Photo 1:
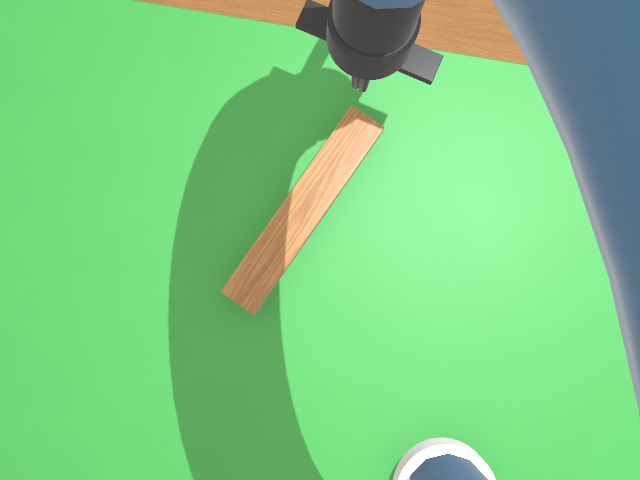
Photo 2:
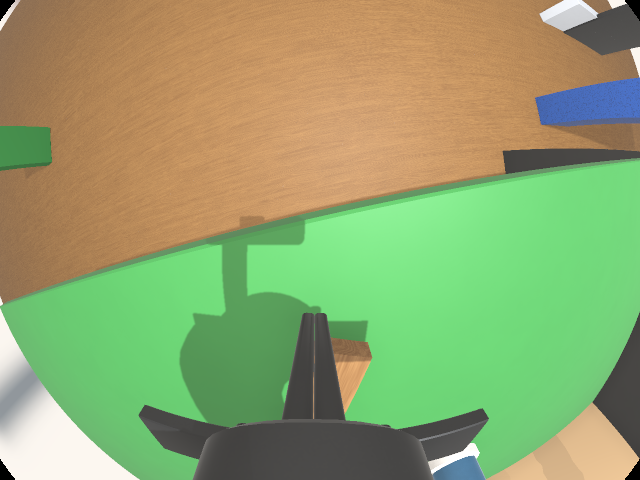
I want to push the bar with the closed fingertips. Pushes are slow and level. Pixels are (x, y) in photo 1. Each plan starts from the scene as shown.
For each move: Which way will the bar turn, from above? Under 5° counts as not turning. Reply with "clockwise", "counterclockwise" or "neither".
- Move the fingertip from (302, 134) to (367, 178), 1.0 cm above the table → clockwise
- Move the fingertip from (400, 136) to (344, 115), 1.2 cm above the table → counterclockwise
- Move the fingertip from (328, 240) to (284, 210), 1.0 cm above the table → clockwise
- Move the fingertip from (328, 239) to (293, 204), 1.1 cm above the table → clockwise
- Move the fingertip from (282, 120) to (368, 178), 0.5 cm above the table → clockwise
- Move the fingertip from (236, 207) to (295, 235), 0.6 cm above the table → counterclockwise
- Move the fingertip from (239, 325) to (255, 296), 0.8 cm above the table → neither
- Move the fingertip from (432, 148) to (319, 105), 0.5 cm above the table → counterclockwise
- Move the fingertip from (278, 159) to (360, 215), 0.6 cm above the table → clockwise
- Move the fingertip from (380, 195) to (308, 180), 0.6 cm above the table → counterclockwise
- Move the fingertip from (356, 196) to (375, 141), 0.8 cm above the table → neither
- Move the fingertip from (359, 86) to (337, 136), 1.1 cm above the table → neither
